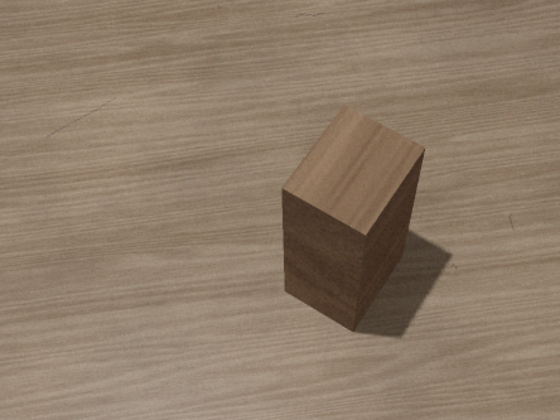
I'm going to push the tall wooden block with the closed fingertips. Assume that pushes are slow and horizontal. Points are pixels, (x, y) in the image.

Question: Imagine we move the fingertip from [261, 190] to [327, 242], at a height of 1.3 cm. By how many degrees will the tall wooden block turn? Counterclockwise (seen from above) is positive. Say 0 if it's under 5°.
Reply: 0
